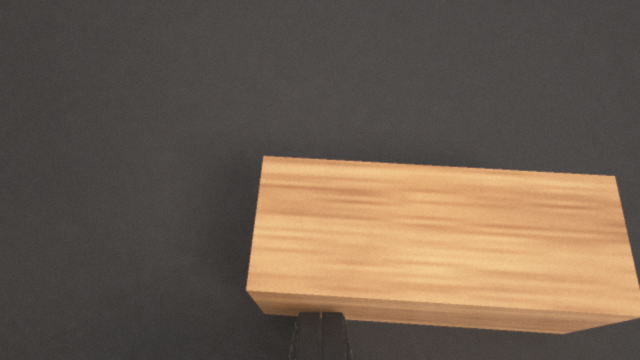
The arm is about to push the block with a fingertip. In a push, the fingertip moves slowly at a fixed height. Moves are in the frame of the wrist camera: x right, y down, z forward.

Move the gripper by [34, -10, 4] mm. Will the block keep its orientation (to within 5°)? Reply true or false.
true

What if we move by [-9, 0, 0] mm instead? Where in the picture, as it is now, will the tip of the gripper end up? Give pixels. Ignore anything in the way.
[292, 334]
